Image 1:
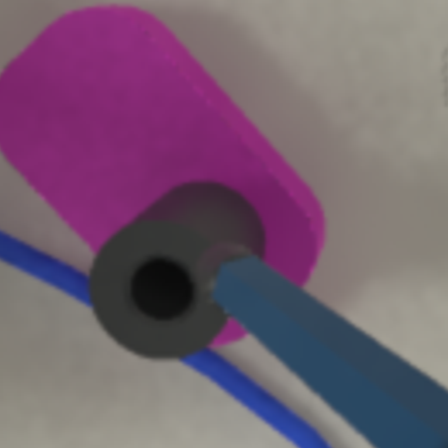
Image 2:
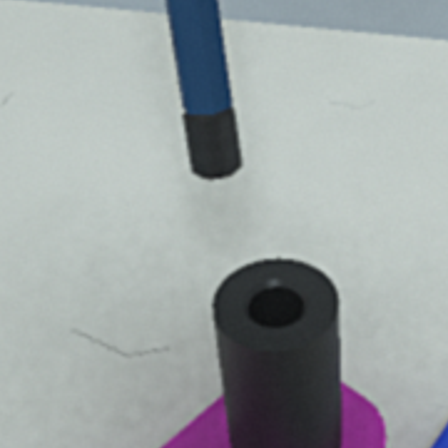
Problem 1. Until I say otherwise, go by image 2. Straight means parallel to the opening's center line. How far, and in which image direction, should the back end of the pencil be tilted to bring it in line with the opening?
3° to the right
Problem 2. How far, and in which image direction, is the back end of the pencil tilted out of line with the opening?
3° to the left
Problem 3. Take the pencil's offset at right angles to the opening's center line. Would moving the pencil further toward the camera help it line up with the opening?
Yes
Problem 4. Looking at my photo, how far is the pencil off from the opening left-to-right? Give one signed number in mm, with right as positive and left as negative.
-7 mm
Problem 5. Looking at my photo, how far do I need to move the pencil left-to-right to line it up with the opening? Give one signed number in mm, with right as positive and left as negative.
+7 mm
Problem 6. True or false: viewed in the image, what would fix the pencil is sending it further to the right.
True
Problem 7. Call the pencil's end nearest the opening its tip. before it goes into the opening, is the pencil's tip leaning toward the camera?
yes
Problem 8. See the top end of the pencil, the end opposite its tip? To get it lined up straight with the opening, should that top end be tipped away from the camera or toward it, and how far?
Toward the camera, 21 degrees.
